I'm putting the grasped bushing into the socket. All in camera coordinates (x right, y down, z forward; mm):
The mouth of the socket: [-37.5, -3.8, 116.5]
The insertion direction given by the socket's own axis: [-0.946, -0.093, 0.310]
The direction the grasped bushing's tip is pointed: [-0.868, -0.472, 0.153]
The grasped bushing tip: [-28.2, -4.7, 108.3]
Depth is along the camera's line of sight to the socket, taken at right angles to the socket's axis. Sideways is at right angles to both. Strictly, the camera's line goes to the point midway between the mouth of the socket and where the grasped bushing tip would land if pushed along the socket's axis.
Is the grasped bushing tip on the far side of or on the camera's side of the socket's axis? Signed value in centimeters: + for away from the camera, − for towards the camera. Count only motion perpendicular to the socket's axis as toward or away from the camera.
-0.50

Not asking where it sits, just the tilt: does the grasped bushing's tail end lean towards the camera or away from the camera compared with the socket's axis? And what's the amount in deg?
Away, 8°

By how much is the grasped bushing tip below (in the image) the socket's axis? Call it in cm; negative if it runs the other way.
-0.19

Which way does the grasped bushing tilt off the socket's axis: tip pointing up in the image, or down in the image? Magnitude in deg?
Up, 23°
